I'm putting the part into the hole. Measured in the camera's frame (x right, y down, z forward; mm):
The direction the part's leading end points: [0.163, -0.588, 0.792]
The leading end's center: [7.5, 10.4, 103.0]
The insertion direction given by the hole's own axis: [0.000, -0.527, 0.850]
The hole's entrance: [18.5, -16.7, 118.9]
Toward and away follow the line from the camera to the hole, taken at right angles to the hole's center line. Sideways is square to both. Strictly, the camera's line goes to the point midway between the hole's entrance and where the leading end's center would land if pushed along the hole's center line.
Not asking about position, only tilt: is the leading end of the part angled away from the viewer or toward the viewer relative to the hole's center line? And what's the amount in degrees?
2.5° toward

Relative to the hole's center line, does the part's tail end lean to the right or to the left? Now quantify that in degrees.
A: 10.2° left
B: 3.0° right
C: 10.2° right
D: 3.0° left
A

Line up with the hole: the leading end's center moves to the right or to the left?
right

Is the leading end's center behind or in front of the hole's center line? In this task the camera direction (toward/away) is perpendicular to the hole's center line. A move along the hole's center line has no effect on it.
behind
